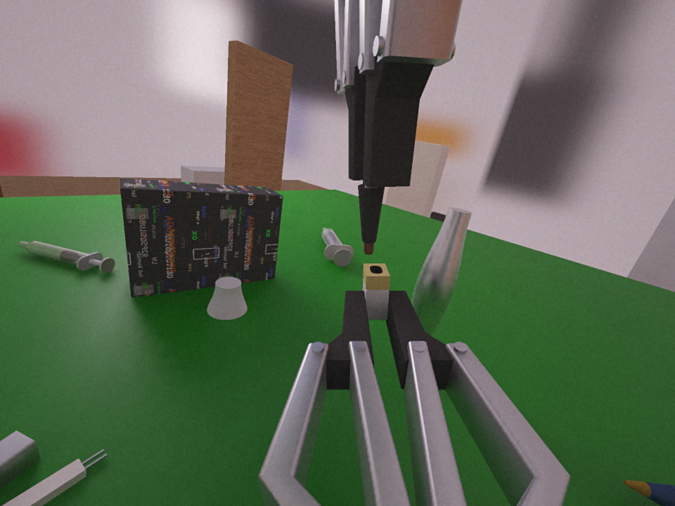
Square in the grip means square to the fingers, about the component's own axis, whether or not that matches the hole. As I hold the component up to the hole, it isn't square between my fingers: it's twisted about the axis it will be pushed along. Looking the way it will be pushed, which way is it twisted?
Clockwise
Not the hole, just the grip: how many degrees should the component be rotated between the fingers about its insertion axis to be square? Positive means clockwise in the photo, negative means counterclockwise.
-17°
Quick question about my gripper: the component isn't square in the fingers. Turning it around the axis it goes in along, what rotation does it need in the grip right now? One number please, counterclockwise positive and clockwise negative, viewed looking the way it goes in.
17°
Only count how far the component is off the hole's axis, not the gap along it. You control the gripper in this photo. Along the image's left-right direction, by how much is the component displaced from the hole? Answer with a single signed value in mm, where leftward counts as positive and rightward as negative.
+3.8 mm
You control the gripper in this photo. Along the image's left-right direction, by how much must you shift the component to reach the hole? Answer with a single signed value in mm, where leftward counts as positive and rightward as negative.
-3.8 mm
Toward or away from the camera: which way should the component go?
Away from the camera
